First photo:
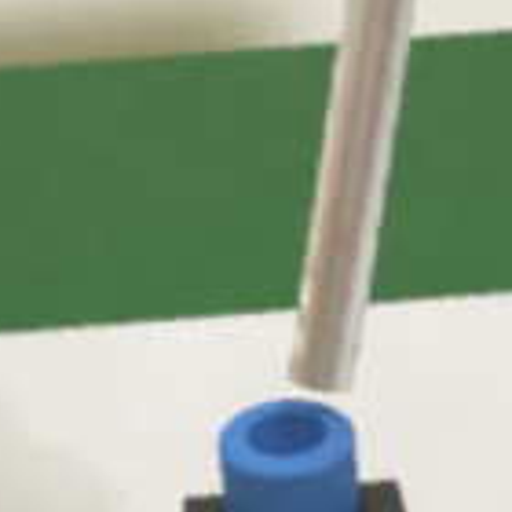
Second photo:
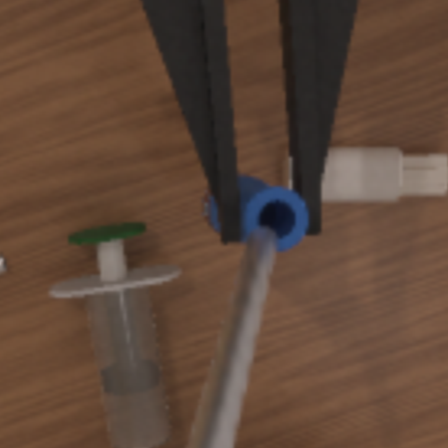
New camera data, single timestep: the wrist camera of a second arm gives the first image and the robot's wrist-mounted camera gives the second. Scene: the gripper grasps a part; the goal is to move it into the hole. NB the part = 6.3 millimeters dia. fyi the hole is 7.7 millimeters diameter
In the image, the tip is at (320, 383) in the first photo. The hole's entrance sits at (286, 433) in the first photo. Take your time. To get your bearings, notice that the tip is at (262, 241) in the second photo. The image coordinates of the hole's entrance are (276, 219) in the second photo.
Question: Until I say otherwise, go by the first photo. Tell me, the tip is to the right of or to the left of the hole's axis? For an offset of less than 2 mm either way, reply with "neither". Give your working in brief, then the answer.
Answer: Tip at (320, 383), hole at (286, 433)
Gap along the axis ≈ 2.7 mm
Pushed straight in, it lands at (321, 407)
Its miss has a component of 37.5 px to the right
Scale that way ≈ 10.52 px/mm
Offset = 37.5 / 10.52 = 3.6 mm
So: Right
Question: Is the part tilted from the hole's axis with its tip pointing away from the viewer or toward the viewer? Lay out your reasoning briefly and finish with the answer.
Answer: If it were straight, the part would be seen about 59° from end-on
It's seen about 76° from end-on
Its rear end leans 76 - 59 = 17° away from the viewer, so its tip points toward the viewer
So: Toward
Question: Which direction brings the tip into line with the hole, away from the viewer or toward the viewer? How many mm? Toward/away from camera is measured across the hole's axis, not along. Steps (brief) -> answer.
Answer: Tip at (320, 383), hole at (286, 433)
Gap along the axis ≈ 2.7 mm
Pushed straight in, it lands at (321, 407)
Its miss has a component of 22.8 px away from the viewer
Scale that way ≈ 5.68 px/mm
Offset = 22.8 / 5.68 = 4.0 mm
So: 4.0 mm toward
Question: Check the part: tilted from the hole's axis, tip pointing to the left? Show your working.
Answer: Tip at (320, 383)
30 mm back along its center line: (369, 69)
If it were straight, that would be at (299, 82)
The difference has a component of 75.3 px to the right
At about 11.29 px/mm, that's 75.3 / 11.29 = 6.7 mm
Its rear end leans asin(6.7 / 30) = 13° that way, so its tip points to the left
So: Yes
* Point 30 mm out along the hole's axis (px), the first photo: (260, 131)
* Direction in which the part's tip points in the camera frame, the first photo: [-0.15, 0.97, 0.17]
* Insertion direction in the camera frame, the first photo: [0.07, 0.90, 0.44]
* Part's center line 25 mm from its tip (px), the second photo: (250, 289)
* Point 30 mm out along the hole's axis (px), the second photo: (299, 226)
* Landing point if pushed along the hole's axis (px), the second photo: (260, 240)
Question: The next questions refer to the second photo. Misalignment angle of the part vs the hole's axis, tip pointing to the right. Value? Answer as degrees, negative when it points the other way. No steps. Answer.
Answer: +11
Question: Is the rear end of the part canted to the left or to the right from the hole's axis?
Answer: Left
